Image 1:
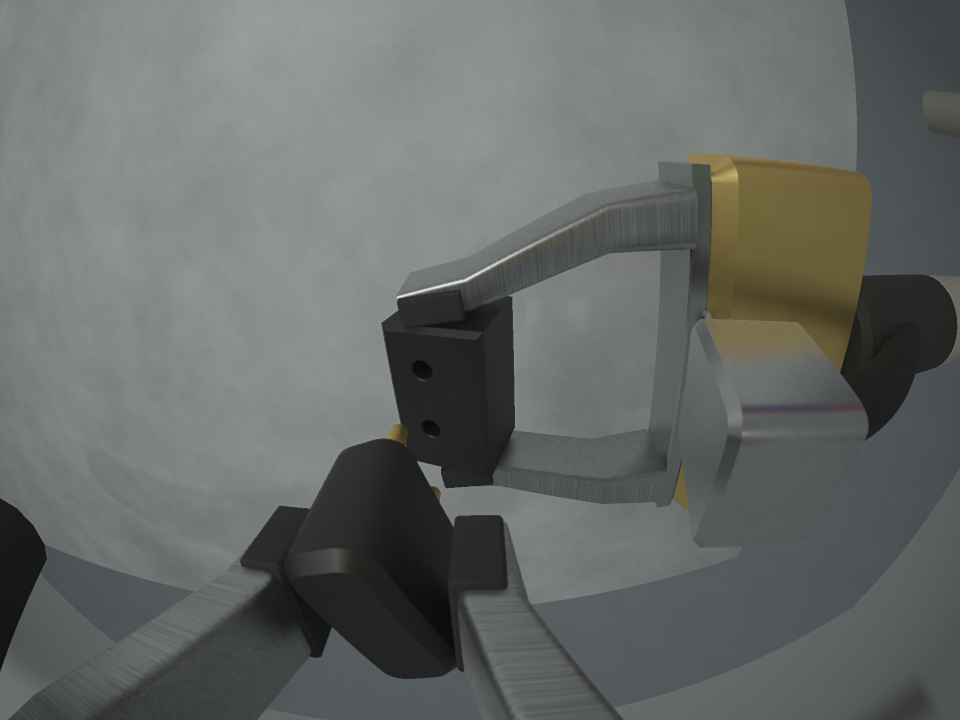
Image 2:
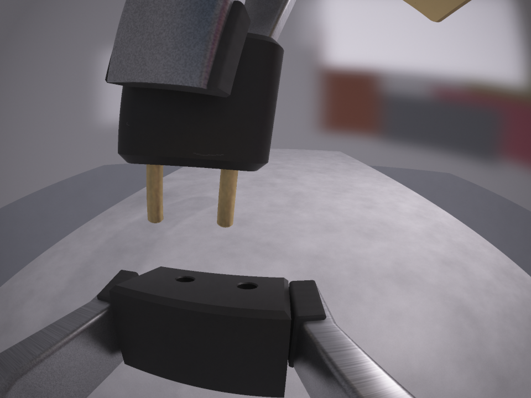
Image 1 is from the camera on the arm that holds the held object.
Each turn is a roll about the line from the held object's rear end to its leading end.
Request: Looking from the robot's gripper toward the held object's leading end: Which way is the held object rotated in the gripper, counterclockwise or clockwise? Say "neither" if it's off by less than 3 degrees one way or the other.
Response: Counterclockwise
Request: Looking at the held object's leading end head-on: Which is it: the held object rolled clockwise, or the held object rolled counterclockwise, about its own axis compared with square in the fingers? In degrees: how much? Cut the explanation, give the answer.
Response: 19 degrees clockwise
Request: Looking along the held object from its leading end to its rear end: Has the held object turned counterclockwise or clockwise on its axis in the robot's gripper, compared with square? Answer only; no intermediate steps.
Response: Clockwise
